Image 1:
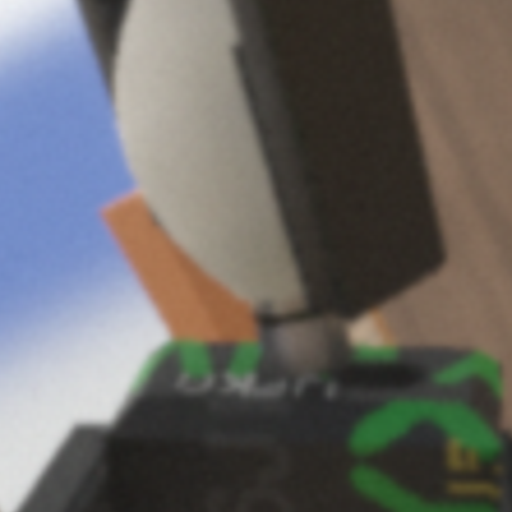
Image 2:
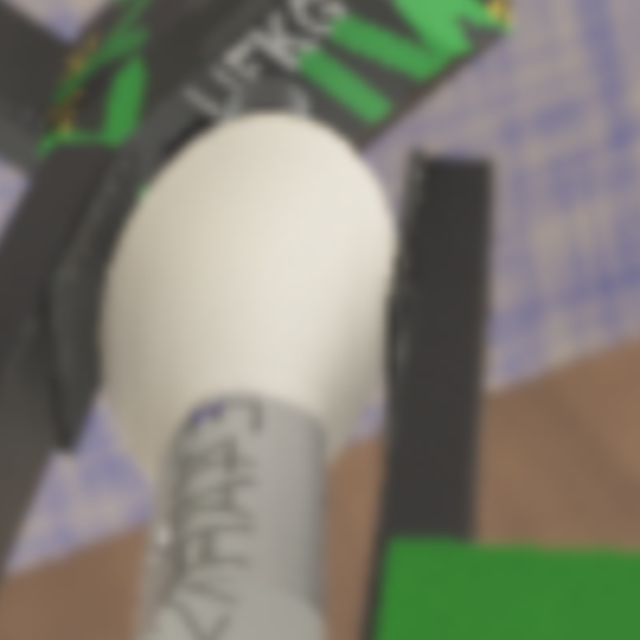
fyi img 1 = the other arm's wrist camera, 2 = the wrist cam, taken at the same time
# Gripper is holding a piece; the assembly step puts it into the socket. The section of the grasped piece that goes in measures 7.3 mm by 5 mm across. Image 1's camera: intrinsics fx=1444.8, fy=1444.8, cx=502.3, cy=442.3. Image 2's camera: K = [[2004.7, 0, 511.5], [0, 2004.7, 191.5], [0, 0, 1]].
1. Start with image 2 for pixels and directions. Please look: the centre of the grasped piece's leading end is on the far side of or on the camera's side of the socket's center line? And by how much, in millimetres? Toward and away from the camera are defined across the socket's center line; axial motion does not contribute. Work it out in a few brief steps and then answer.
Image 2: tip at (261, 119), socket at (210, 160)
Image 1: tip at (310, 363), socket at (379, 372)
Let g be the gap along the axis, d the offset away from image 2's camera, and s the offset to the right in image 2
s ≈ 2.8 mm
In image 2 it looks -3.3 mm out along the axis: 0.65 g + 0.76 d - 0.01 s = -3.3
In image 1 it looks -5.6 mm across the axis (right is positive): 0.91 d - 0.42 s = -5.6
Solving: g = 0.7 mm, d = -4.9 mm
Answer: 4.9 mm to the camera's side

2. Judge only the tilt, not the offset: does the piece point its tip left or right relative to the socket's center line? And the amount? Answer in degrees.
4° left

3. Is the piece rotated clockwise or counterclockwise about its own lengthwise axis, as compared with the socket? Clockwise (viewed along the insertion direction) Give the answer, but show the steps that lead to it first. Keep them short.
Across its tip, its midline runs from (226, 106) to (296, 133)
Matched to the socket, that would run from (232, 98) to (290, 141)
So it's rolled about 17° counterclockwise
Answer: counterclockwise

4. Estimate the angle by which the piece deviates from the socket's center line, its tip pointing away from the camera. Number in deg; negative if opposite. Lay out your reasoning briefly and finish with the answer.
Tip at (261, 119)
30 mm back along its center line: (243, 416)
If it were straight, that would be at (194, 462)
The difference has a component of 49.3 px towards the camera
At about 12.6 px/mm, that's 49.3 / 12.6 = 3.9 mm
Its back end leans asin(3.9 / 30) = 7° that way, so its tip points away from the camera
Answer: 7

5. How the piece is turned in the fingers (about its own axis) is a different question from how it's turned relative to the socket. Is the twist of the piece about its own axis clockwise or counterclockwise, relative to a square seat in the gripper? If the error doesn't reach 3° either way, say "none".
clockwise
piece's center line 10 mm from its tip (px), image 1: (286, 247)
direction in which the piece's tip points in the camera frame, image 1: [0.12, 0.88, 0.46]
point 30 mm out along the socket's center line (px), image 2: (134, 500)
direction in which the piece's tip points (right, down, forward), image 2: [-0.07, -0.56, 0.83]
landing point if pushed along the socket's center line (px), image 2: (263, 113)
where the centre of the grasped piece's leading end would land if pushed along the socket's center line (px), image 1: (310, 370)
